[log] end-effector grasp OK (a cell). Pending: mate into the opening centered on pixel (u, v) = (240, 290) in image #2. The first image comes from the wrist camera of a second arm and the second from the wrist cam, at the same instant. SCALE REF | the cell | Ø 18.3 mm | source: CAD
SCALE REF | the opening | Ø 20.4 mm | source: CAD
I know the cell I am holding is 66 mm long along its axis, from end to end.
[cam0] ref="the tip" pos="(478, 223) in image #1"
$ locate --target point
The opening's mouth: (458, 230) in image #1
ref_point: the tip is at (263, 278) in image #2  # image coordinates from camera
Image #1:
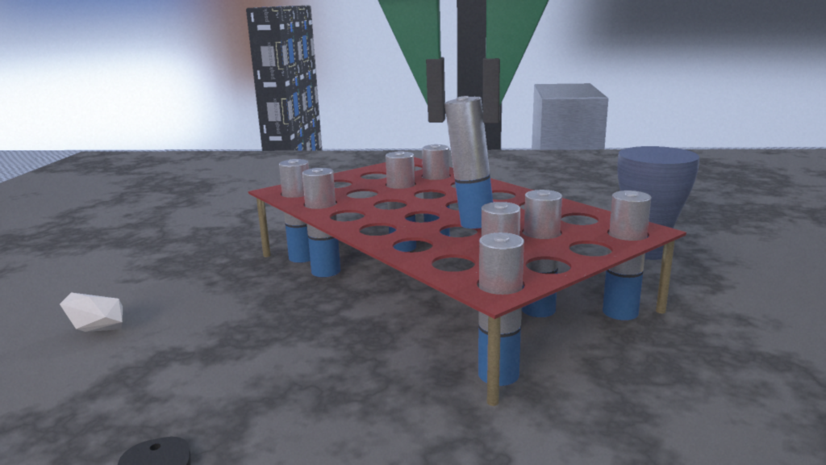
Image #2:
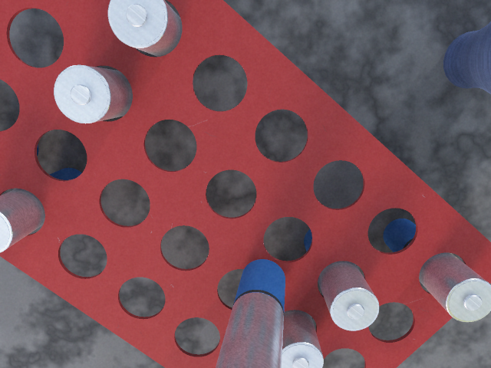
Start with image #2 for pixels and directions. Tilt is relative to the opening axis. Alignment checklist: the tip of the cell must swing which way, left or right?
left
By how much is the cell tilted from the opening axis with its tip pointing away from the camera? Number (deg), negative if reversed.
0
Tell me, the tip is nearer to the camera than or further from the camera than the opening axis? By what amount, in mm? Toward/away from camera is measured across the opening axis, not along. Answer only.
6.5 mm nearer
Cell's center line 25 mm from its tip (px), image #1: (472, 177)
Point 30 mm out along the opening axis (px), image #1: (458, 174)
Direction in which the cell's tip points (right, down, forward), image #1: [0.15, 0.94, 0.32]
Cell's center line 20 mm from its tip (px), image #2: (259, 305)
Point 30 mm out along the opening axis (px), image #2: (239, 336)
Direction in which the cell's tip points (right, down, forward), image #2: [0.13, -0.24, 0.96]
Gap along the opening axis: 2.1 mm
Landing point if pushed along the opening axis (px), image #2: (263, 276)
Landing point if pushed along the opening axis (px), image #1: (478, 226)
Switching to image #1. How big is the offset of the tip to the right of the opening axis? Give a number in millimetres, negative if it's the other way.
10.2
